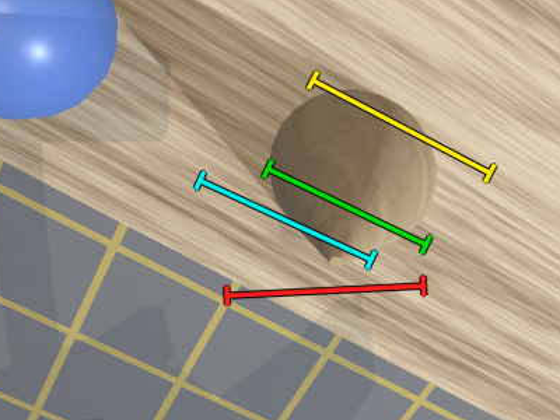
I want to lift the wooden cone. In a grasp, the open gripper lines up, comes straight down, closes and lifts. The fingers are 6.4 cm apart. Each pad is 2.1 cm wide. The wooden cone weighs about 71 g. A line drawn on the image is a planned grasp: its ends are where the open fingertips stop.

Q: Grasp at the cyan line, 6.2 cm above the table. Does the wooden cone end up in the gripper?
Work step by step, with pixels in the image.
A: Open fingertips: (199, 180) and (371, 259)
Way in: clear.
The fingers overlap it by 2.4 cm from their tips.
Width at the pads: 2.1 cm
Once gripped, the pads press on it about 20° from head-on.
Weight: about 71 g
Center of mass: (349, 193), 0.2 cm horizontally from the middle of where it's gripped
The pads can hold that.
Answer: Yes.
